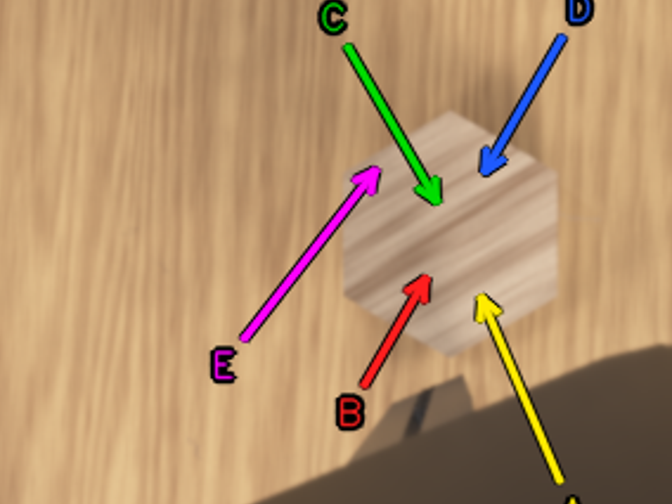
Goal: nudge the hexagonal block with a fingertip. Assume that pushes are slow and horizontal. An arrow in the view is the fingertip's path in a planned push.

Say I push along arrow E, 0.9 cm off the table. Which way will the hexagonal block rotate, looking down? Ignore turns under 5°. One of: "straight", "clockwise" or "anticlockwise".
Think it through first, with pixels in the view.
The push goes from (244, 338) to (375, 171).
In the view, it goes mostly up.
The center of mass is at (453, 231).
The push's line passes left of the center of mass.
Pushing up, left of the center of mass, turns it clockwise.
Answer: clockwise
